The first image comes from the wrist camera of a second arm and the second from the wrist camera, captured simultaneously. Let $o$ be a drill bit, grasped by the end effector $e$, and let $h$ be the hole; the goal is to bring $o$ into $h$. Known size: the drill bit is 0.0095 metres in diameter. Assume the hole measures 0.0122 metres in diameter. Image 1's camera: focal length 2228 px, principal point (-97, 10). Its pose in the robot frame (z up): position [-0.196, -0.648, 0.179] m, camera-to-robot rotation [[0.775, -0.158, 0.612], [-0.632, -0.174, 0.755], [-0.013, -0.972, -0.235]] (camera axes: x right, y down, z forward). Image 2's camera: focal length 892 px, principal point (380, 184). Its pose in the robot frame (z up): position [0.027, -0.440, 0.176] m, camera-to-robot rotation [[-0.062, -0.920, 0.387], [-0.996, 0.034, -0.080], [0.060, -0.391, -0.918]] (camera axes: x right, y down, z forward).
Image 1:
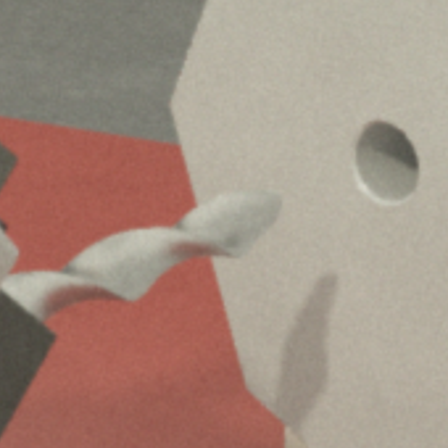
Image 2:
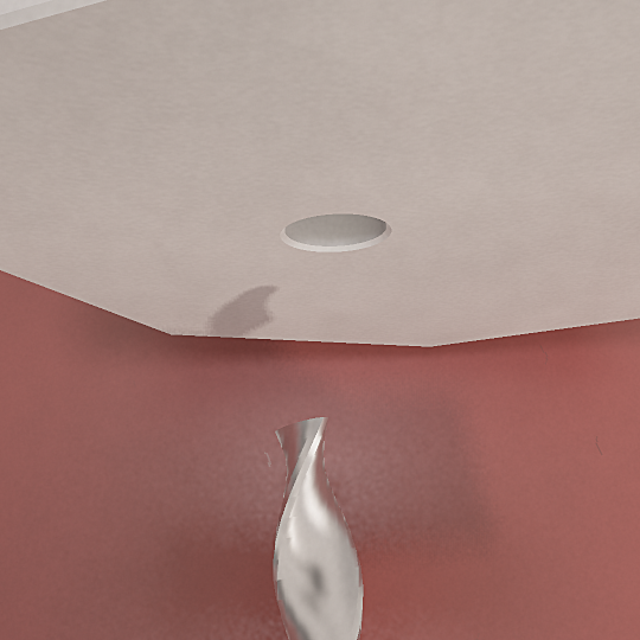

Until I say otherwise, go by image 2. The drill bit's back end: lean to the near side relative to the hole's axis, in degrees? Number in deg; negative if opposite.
-0.2
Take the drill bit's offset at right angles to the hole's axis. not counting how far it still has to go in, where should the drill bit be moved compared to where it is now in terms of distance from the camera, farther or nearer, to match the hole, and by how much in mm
nearer, 4.5 mm
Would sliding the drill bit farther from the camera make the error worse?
Yes
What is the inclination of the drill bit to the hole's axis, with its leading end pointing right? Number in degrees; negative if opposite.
-4.8
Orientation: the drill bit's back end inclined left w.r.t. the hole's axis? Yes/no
no
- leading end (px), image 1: (264, 213)
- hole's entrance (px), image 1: (384, 163)
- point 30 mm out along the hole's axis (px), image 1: (249, 205)
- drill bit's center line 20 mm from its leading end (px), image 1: (178, 247)
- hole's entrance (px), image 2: (336, 234)
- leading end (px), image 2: (301, 425)
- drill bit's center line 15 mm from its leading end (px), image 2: (316, 567)
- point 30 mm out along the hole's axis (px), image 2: (348, 500)
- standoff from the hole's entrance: 21.3 mm
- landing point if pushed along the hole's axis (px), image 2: (296, 247)
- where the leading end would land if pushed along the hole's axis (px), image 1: (358, 184)
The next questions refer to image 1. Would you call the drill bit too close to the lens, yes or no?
No
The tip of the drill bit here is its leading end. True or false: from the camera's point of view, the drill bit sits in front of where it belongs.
False
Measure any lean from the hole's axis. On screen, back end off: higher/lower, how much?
Lower, 2.3°
